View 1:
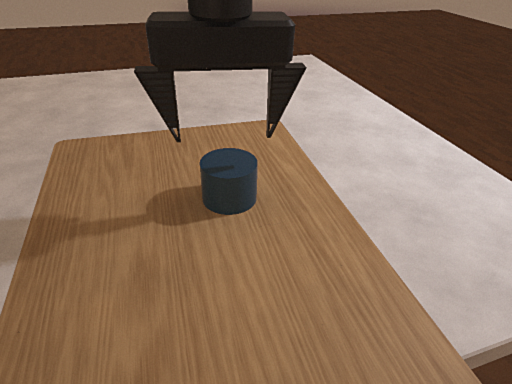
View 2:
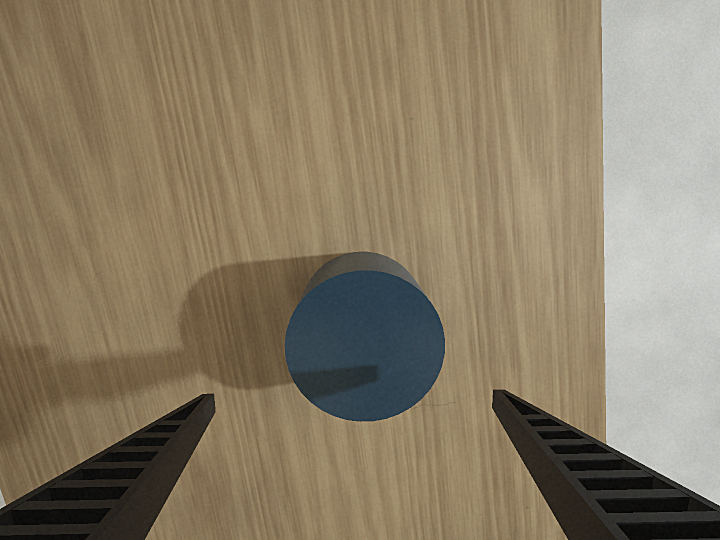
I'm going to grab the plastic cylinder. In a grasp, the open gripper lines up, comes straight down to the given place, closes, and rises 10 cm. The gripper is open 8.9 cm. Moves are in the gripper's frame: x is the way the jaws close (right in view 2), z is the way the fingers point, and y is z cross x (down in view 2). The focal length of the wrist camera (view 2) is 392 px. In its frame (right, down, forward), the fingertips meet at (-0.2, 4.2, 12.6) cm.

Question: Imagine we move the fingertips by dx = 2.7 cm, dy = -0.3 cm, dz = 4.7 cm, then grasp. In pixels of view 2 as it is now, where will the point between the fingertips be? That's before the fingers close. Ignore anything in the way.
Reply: (415, 338)

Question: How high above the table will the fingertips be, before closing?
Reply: 3.3 cm

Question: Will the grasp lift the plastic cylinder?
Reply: No.
